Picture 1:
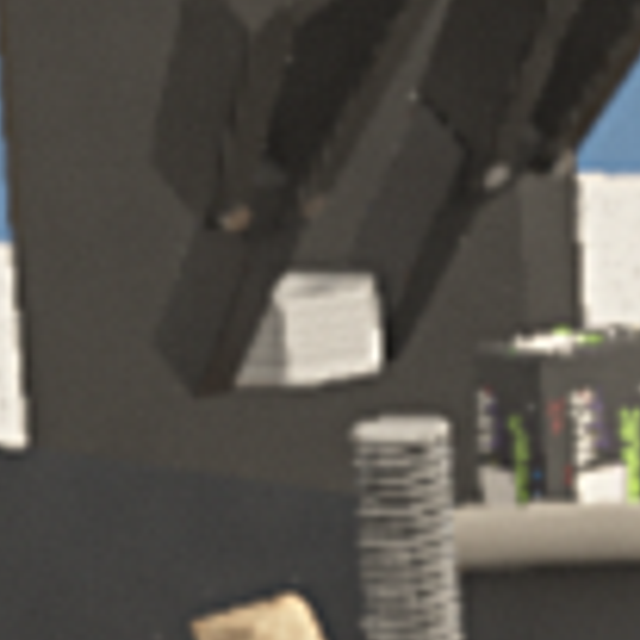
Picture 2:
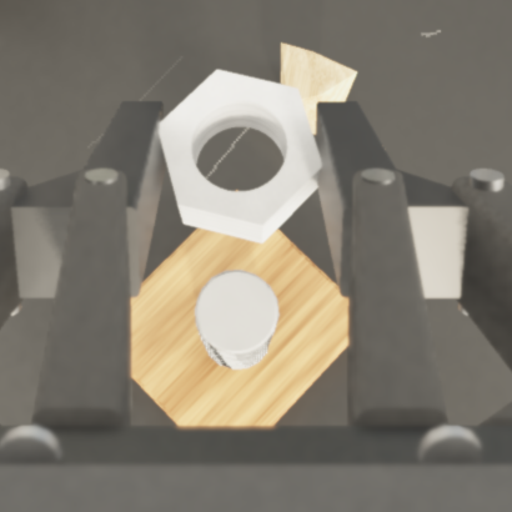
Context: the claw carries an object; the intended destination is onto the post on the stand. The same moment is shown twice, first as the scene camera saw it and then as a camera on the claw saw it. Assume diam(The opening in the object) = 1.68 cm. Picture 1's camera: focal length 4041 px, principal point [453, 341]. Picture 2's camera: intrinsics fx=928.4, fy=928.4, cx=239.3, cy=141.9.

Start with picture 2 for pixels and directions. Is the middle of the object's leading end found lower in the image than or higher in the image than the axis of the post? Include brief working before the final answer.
Lower end at [240, 168], post at [236, 311]
Gap along the axis ≈ 6.7 mm
Pushed straight on, it lands at [240, 178]
Its miss has a component of 133.2 px up in the image
Scale that way ≈ 5.2 px/mm
Offset = 133.2 / 5.2 = 25.6 mm
Answer: higher

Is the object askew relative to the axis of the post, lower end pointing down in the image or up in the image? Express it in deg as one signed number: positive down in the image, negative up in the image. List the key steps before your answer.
Lower end at [240, 168]
10 mm back along its center line: [239, 152]
If it were straight, that would be at [240, 153]
The difference has a component of 1.5 px up in the image
At about 5.42 px/mm, that's 1.5 / 5.42 = 0.3 mm
Its back end leans asin(0.3 / 10) = 2° that way, so its lower end points down in the image
Answer: 2

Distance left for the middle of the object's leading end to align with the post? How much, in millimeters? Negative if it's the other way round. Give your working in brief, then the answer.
Lower end at [240, 168], post at [236, 311]
Gap along the axis ≈ 6.7 mm
Pushed straight on, it lands at [240, 178]
Its miss has a component of 3.8 px right
Scale that way ≈ 5.27 px/mm
Offset = 3.8 / 5.27 = 0.7 mm
Answer: 0.7
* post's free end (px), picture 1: [400, 427]
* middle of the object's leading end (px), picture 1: [299, 370]
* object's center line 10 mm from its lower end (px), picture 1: [293, 310]
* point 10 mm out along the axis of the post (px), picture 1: [396, 365]
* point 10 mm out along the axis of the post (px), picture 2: [236, 304]
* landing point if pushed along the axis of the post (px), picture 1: [301, 410]

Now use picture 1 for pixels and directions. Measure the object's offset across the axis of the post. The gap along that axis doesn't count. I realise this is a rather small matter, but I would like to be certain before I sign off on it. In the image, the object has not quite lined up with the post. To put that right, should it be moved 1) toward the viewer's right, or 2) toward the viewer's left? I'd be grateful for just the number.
1

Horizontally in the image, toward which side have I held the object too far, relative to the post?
The left.
